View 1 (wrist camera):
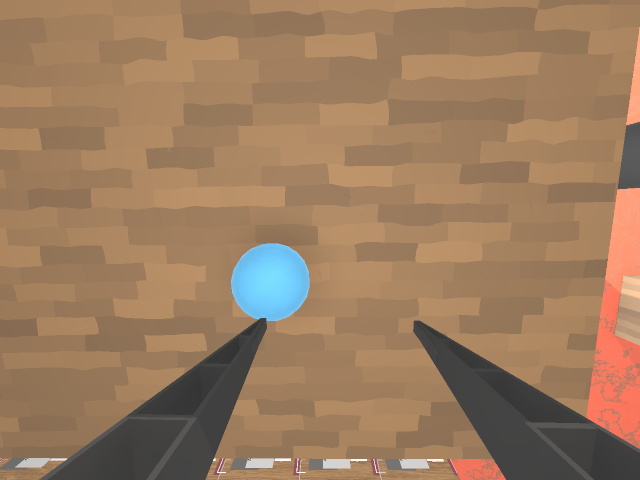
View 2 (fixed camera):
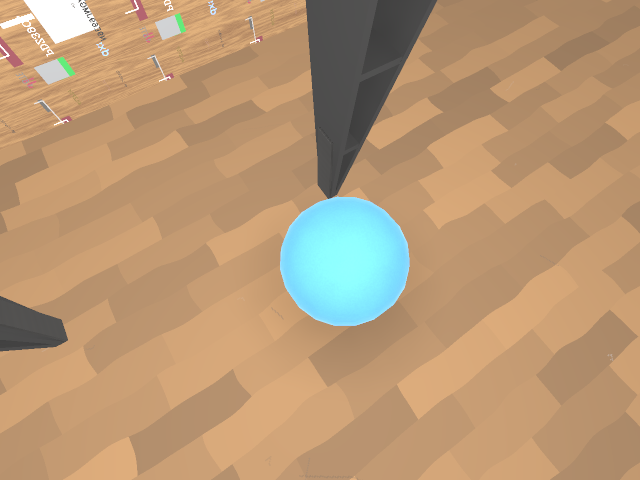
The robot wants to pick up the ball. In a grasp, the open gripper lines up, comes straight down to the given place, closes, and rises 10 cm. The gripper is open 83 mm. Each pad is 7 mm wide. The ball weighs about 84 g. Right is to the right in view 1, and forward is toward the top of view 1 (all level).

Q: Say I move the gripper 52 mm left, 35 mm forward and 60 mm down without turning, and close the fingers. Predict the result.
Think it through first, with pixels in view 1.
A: Open fingertips: (218, 246) and (321, 248)
Their height above the table: 41 mm
Way in: clear.
The fingers overlap it by 8 mm from their tips.
They only catch its edge, so the first finger pushes it aside.
Answer: A finger catches its edge, and pushes it aside.

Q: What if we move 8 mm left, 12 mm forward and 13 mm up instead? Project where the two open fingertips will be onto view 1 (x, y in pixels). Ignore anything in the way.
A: (244, 311) and (407, 314)

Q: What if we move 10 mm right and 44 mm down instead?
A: (293, 296) and (405, 298)

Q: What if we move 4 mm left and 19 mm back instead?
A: (261, 355) and (405, 357)

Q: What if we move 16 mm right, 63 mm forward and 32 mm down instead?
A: (299, 211) and (424, 213)

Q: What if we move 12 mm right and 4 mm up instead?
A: (286, 327) and (437, 329)

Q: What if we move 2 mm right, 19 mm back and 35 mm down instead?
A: (282, 325) and (397, 327)

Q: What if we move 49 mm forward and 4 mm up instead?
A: (262, 239) and (420, 241)

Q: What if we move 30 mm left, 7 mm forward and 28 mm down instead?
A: (232, 293) and (354, 295)
